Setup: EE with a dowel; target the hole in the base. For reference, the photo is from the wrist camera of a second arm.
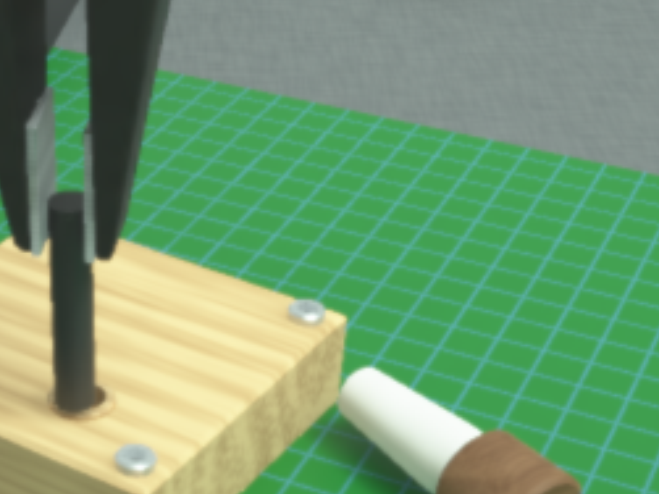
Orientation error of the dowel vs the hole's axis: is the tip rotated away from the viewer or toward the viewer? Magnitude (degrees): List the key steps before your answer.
If it were straight, the dowel would be seen about 56° from end-on
It's seen about 55° from end-on
Its tail end leans 56 - 55 = 1° toward the viewer, so its tip points away from the viewer
Final answer: 1° away

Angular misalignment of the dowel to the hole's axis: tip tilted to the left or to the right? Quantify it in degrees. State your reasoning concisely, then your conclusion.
Tip at [75, 399]
30 mm back along its center line: [70, 243]
If it were straight, that would be at [76, 241]
The difference has a component of 6.0 px to the left
At about 6.36 px/mm, that's 6.0 / 6.36 = 0.9 mm
Its tail end leans asin(0.9 / 30) = 2° that way, so its tip points to the right
Final answer: 2° right

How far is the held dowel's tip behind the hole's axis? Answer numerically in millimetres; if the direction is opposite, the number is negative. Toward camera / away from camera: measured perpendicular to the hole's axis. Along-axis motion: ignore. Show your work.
Tip at [75, 399], hole at [81, 395]
Gap along the axis ≈ 1.4 mm
Pushed straight in, it lands at [75, 406]
Its miss has a component of 10.6 px toward the viewer
Scale that way ≈ 3.35 px/mm
Offset = 10.6 / 3.35 = 3.2 mm
Final answer: -3.2

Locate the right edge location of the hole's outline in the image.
[106, 395]

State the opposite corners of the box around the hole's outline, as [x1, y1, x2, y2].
[56, 381, 106, 409]

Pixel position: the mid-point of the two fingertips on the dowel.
[71, 239]

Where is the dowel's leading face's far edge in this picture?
[75, 387]

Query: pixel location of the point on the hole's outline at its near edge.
[81, 409]

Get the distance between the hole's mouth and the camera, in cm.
28.6 cm

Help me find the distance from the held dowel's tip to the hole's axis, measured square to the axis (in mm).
3.4
